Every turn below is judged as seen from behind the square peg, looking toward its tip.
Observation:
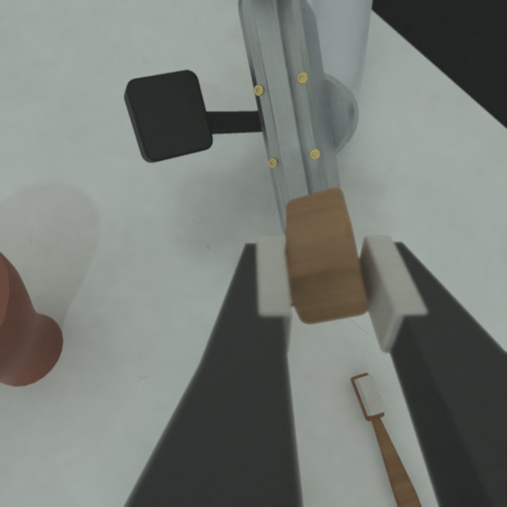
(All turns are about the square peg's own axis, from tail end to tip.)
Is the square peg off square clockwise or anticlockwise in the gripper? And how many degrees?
anticlockwise, 21.1 degrees
